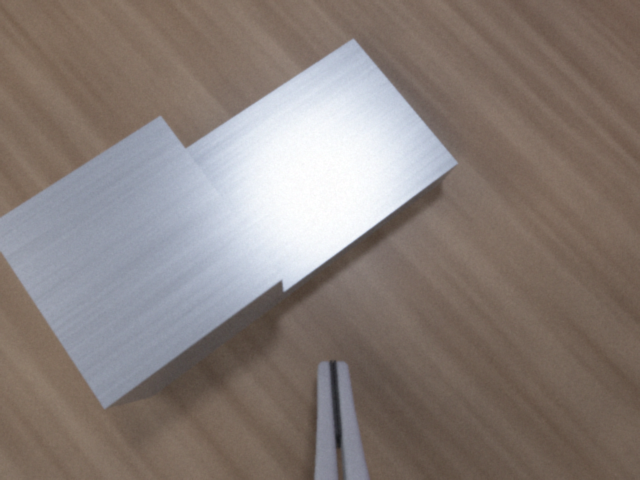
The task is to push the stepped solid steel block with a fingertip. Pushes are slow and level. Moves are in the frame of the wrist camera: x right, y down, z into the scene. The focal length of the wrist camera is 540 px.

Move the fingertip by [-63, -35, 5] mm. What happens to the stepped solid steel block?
It slides, and turns clockwise by about 40° (seen from above).

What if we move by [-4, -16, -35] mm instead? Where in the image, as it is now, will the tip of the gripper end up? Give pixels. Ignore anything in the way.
[312, 321]
